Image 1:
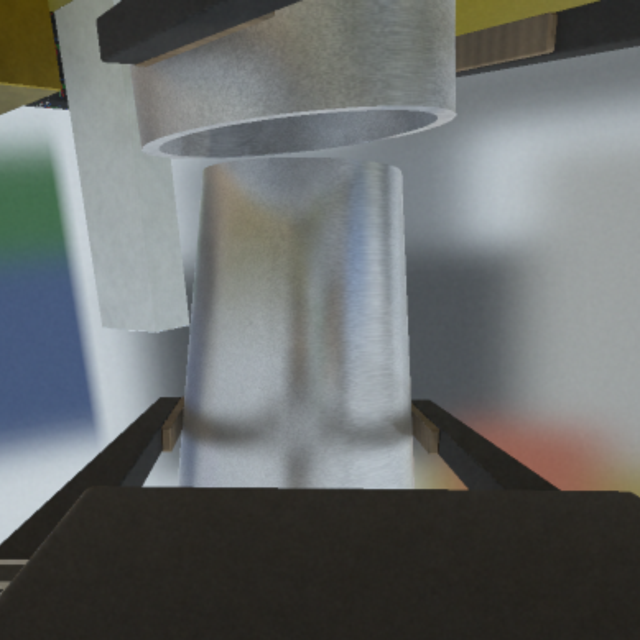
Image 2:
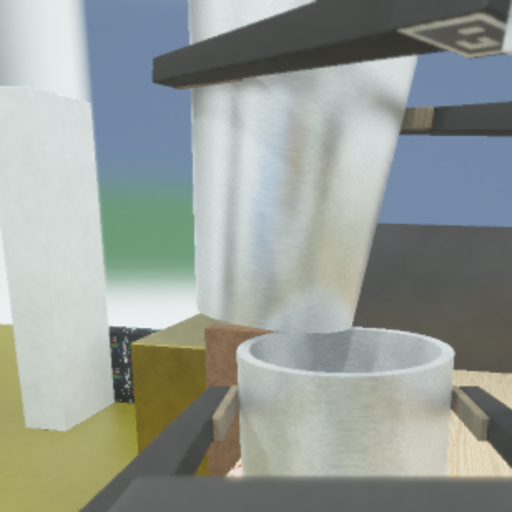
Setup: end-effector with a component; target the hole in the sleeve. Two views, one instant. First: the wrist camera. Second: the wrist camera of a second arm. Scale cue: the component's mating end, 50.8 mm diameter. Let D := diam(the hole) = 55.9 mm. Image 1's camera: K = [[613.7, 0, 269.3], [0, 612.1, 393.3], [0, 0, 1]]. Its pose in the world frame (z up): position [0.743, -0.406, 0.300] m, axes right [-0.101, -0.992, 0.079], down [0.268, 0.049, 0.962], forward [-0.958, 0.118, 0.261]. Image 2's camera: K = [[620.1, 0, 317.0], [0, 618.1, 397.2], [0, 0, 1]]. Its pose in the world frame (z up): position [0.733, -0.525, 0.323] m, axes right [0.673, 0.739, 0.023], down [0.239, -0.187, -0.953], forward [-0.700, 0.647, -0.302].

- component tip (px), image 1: (301, 173)
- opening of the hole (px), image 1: (296, 137)
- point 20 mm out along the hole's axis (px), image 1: (304, 237)
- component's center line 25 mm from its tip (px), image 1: (299, 272)
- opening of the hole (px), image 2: (344, 347)
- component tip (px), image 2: (275, 315)
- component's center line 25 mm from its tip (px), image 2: (283, 237)
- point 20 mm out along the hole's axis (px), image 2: (345, 278)
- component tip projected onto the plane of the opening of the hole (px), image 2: (275, 330)
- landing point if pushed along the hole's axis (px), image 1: (299, 153)
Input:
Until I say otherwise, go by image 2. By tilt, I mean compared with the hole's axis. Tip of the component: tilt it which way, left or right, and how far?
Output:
7° to the right
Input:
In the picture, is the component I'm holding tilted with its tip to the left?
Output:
Yes
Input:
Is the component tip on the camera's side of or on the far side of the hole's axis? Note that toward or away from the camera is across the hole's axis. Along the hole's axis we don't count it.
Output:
far side
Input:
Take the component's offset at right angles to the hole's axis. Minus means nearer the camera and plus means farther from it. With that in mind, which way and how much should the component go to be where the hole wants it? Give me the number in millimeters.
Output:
-26 mm
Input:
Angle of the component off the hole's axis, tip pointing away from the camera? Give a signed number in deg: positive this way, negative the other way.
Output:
0
